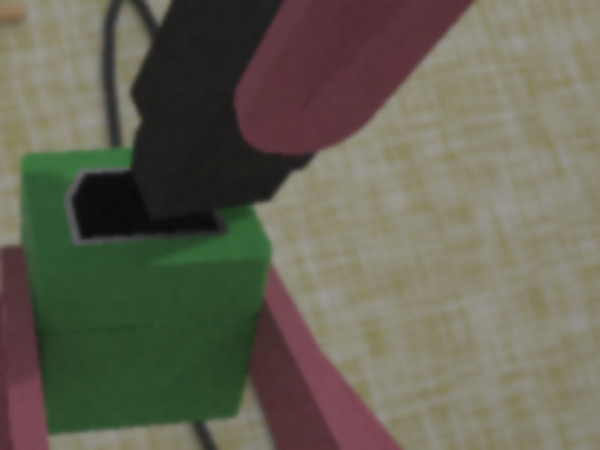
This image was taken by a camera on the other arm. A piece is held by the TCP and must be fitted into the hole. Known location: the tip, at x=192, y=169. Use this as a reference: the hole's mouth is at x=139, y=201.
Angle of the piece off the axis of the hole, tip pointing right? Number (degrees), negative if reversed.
-15

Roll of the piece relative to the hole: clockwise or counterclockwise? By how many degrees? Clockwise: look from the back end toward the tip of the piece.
13° counterclockwise

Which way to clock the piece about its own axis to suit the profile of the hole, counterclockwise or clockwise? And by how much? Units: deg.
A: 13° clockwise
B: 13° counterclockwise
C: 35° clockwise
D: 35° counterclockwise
A

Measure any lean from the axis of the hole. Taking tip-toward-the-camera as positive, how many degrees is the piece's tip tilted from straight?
-16 degrees

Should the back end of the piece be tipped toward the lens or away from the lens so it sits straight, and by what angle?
Away from the lens, 16°

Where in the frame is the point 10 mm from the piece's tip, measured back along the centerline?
x=221, y=122

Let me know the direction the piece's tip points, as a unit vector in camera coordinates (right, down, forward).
[-0.24, 0.56, 0.79]

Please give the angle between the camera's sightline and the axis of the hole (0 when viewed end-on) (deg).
52

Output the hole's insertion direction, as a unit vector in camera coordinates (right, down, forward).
[-0.02, 0.80, 0.59]

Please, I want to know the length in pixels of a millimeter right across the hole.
7.6

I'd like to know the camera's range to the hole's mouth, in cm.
12.7 cm

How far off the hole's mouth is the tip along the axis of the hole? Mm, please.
4.9 mm

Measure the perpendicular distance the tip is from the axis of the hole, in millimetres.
6.6
